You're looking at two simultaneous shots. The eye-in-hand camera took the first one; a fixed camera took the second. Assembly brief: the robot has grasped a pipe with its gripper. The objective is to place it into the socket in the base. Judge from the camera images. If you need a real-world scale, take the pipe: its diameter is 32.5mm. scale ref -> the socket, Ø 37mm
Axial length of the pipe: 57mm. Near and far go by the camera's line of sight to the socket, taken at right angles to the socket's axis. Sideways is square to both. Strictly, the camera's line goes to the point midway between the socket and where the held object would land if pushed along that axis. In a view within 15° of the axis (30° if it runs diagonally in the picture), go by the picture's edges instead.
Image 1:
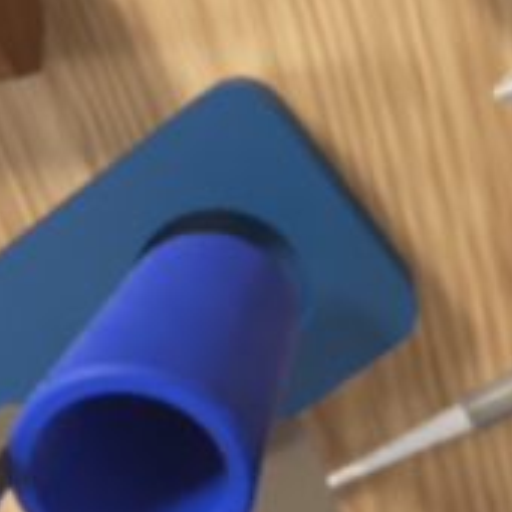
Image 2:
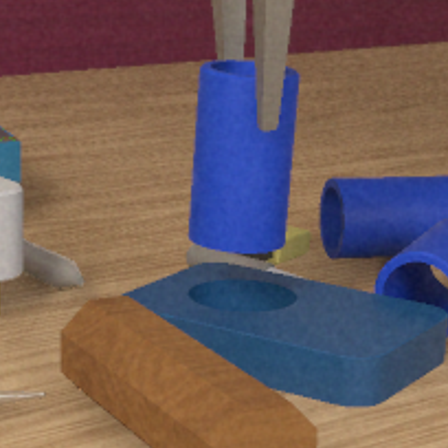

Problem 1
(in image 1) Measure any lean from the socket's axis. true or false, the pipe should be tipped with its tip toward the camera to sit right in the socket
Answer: false
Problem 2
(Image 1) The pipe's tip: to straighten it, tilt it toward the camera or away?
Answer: Away, by 2°.
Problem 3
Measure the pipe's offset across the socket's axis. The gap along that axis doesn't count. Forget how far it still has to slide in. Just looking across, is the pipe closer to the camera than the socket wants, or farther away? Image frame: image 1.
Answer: closer
